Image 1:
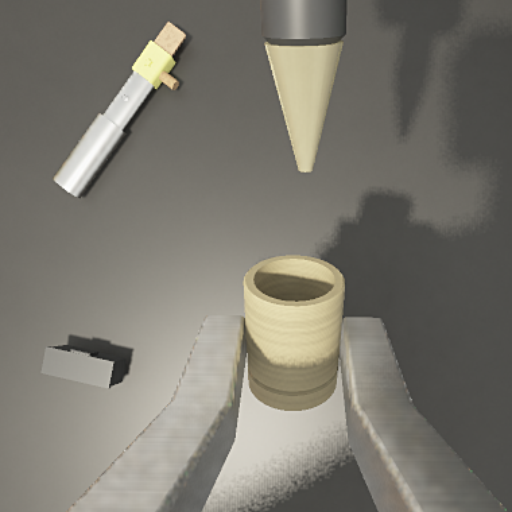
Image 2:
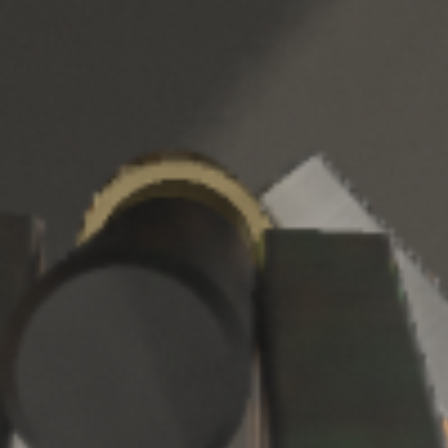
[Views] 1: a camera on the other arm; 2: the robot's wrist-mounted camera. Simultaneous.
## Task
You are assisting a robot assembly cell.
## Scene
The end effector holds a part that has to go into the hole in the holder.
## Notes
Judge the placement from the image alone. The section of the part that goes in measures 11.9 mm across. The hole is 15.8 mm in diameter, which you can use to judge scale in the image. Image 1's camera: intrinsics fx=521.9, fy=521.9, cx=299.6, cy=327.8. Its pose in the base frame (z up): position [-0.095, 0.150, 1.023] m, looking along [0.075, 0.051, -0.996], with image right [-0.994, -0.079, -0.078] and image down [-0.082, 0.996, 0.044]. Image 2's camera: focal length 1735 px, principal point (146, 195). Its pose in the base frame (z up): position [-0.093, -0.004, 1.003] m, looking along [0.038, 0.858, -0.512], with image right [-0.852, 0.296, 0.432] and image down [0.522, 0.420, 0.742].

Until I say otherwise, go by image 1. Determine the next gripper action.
Swing the part's back end 2 degrees right and 2 degrees towards the camera, pivoting on its tip. Shift the part 1.6 mm left and 1.7 mm towards the camera. Then guide it straight in.
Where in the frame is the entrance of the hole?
(294, 278)
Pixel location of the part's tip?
(305, 169)
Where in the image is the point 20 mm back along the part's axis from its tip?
(303, 37)
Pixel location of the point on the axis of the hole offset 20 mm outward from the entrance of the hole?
(296, 178)
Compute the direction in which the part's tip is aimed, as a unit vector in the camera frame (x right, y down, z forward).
[0.02, 0.83, 0.56]
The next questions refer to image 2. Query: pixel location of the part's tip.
(181, 256)
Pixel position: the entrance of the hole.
(176, 259)
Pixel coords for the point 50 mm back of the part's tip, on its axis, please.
(142, 335)
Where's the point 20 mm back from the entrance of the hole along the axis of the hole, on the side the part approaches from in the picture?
(178, 282)
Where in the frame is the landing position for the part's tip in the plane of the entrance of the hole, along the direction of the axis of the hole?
(178, 235)
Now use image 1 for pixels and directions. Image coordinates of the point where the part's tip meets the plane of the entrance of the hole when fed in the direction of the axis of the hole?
(302, 274)
